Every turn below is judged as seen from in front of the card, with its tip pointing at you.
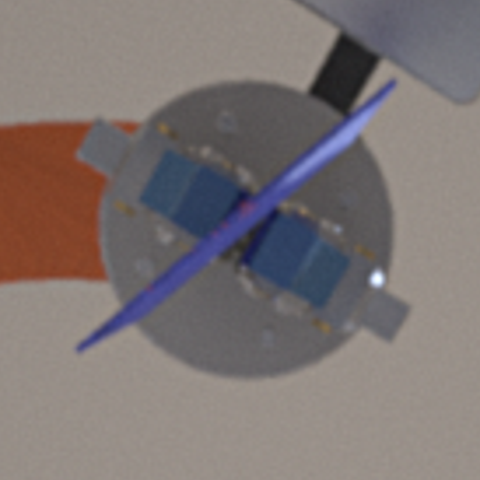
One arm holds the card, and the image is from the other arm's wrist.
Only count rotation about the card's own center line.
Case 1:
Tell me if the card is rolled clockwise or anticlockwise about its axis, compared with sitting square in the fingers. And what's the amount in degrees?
Clockwise, 20°
